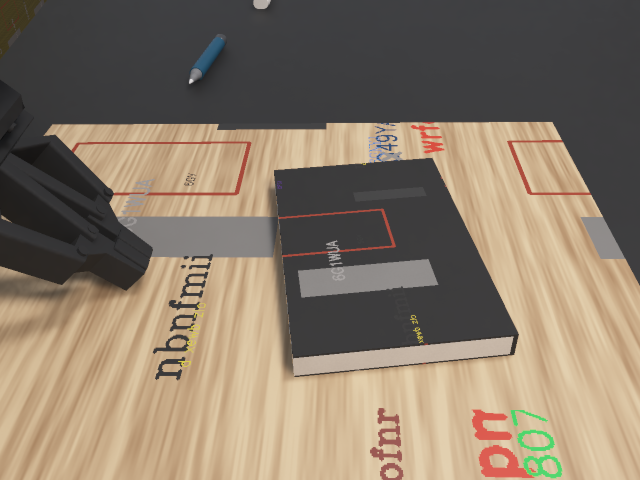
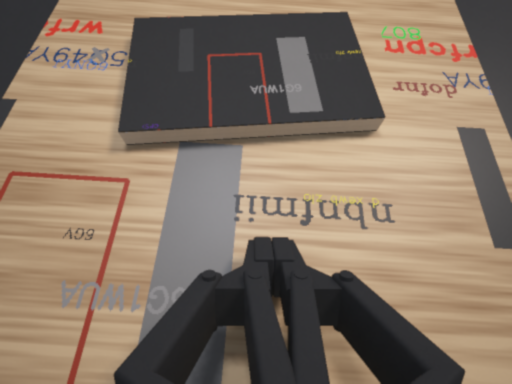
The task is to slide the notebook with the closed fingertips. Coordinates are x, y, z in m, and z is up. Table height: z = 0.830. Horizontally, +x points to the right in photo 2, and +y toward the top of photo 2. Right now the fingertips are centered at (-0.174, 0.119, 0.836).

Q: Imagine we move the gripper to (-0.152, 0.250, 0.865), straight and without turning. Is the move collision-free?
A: Yes.

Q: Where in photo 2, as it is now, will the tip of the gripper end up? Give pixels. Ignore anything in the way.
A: (308, 3)

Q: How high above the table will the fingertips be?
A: 0.035 m
